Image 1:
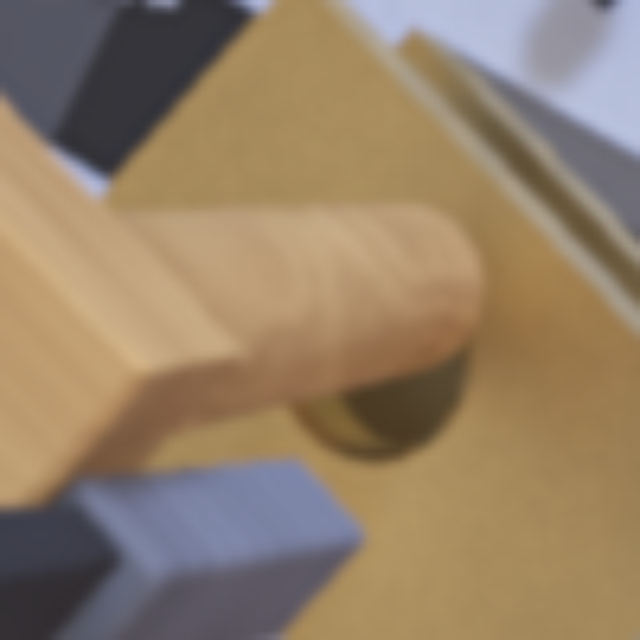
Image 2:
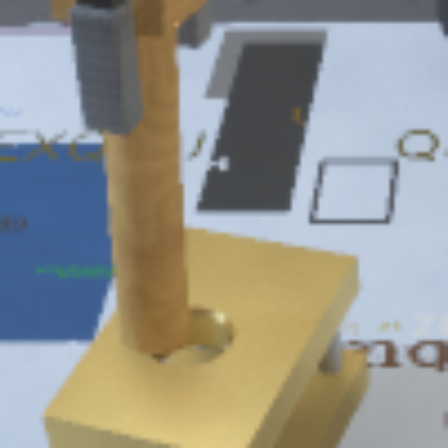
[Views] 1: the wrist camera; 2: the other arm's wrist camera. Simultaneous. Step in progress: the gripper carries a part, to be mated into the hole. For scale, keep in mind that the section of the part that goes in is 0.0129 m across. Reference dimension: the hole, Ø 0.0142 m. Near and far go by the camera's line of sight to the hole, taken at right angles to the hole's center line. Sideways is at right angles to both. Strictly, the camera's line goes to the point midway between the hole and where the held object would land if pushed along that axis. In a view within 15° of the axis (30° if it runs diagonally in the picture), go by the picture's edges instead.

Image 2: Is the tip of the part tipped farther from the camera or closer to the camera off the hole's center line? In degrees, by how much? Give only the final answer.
closer, 5°

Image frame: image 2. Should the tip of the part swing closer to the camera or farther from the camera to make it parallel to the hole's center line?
farther

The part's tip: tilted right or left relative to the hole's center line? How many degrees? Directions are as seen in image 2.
left, 5°

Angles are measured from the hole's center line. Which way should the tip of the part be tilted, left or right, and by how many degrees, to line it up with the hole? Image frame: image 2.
Right, 5 degrees

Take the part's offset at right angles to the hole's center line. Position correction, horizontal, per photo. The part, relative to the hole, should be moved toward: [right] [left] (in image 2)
Right

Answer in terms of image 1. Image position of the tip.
[403, 287]

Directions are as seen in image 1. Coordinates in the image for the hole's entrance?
[373, 358]

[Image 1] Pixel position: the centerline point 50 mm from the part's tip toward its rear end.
[92, 333]

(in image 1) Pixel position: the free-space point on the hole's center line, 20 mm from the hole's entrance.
[256, 350]

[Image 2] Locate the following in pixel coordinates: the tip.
[155, 332]

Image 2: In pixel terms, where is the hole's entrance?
[189, 336]

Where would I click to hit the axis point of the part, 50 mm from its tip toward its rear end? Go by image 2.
[139, 74]

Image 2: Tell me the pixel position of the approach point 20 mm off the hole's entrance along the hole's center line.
[173, 245]

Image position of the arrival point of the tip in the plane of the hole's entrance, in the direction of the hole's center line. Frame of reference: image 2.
[156, 337]

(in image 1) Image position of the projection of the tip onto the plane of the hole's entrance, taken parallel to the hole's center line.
[408, 288]
